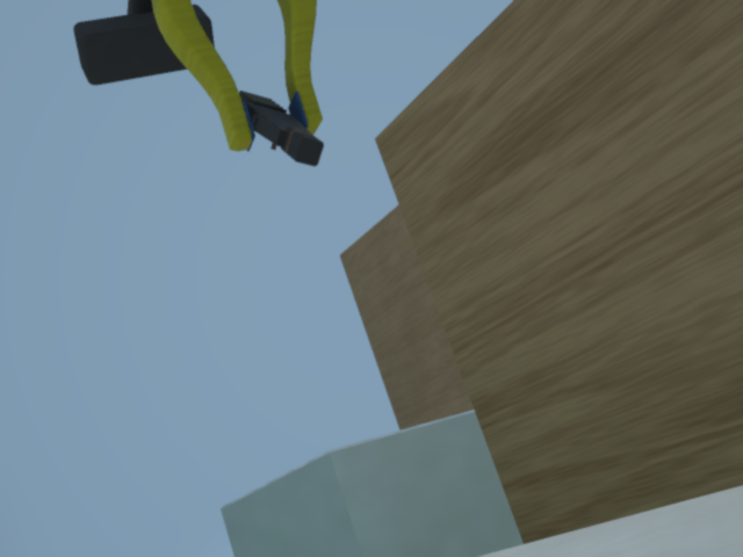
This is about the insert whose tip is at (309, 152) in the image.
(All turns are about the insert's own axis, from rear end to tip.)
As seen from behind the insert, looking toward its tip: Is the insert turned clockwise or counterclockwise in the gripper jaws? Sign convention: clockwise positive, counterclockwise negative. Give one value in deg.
-26
